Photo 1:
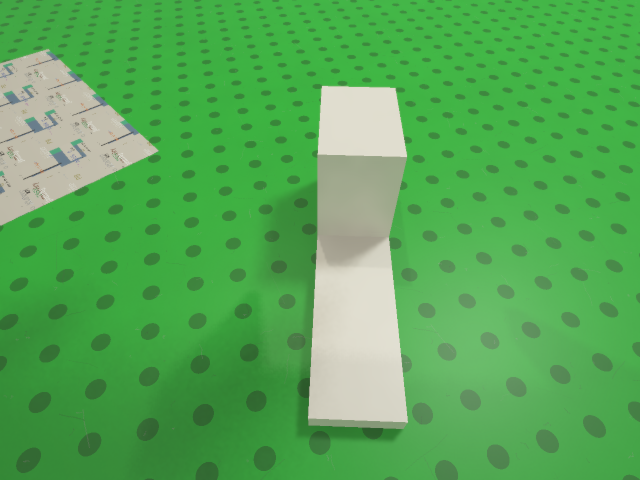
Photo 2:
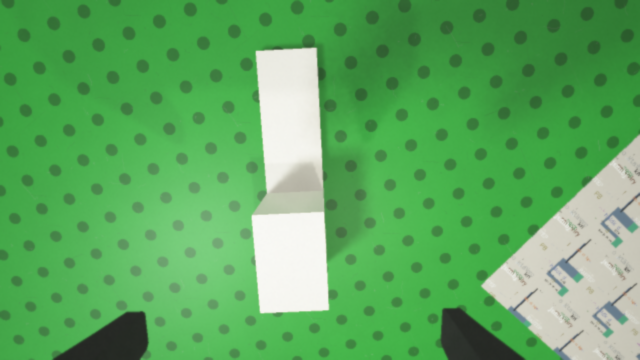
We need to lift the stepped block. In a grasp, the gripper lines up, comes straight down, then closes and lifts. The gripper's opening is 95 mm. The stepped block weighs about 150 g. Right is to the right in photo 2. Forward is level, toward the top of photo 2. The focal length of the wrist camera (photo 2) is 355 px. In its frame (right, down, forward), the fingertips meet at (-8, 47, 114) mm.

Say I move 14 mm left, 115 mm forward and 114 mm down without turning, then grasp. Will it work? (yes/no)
no
